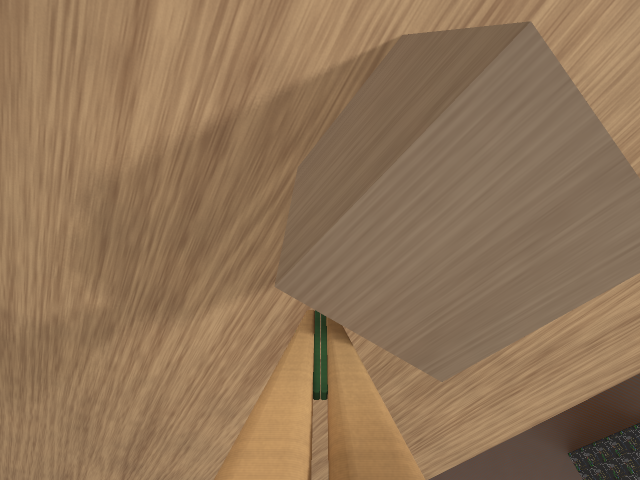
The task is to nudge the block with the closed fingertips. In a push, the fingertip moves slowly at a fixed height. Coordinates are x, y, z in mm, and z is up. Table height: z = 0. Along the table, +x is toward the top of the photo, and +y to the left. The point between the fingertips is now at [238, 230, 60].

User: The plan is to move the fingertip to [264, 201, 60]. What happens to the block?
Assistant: It slides, and turns counterclockwise by about 15° (seen from above).

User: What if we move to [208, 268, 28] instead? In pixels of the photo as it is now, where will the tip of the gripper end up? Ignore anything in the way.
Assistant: [249, 306]

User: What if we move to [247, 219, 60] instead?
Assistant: [351, 297]

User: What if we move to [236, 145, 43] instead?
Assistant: [516, 289]

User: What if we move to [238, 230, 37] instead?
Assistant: [320, 274]

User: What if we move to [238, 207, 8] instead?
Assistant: [363, 239]

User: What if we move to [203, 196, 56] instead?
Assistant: [394, 361]

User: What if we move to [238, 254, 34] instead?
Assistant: [267, 271]

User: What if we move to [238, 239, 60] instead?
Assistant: [296, 313]
